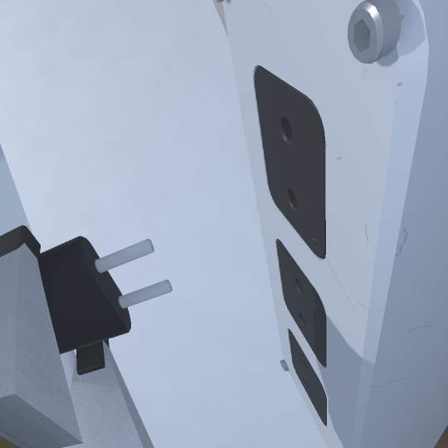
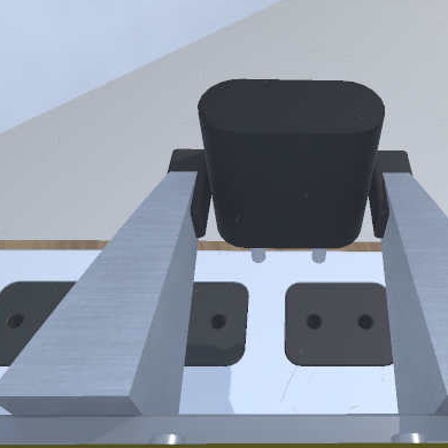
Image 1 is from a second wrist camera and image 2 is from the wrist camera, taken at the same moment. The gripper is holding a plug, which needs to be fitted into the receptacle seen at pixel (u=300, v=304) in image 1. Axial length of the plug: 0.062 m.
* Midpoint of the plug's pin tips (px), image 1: (162, 266)
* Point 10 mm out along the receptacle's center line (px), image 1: (268, 313)
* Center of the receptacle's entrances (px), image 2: (191, 321)
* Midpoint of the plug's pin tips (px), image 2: (288, 258)
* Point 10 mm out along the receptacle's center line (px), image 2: (187, 308)
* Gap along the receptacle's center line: 35.6 mm
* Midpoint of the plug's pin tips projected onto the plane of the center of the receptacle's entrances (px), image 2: (288, 311)
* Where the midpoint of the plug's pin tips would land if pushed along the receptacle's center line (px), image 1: (287, 218)
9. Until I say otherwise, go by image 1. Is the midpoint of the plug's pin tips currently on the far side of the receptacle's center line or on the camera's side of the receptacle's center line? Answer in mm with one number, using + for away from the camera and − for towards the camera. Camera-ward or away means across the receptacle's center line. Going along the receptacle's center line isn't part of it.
-24.6
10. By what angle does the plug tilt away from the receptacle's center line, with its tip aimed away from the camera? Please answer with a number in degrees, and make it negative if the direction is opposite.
0.2
